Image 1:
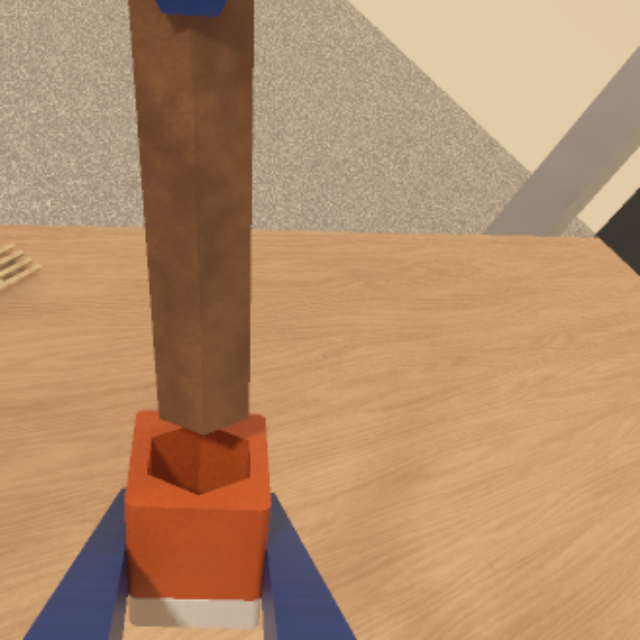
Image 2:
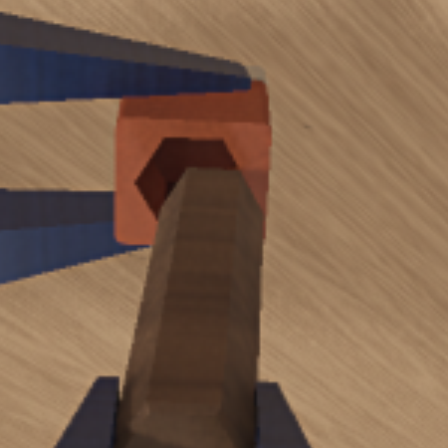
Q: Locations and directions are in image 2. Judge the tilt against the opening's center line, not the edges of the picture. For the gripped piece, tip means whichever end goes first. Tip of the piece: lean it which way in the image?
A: Left
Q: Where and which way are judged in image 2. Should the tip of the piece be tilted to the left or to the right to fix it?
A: The tip should be tilted to the left.
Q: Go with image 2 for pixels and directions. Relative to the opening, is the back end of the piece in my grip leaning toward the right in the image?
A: No
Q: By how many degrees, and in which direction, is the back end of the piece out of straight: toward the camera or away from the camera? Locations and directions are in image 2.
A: 3.0°, toward the camera
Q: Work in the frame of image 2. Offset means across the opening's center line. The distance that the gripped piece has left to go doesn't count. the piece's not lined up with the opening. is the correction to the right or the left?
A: to the left
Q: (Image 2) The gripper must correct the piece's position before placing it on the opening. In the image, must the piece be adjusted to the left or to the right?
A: To the left
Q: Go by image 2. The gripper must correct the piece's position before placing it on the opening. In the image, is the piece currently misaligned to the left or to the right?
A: To the right
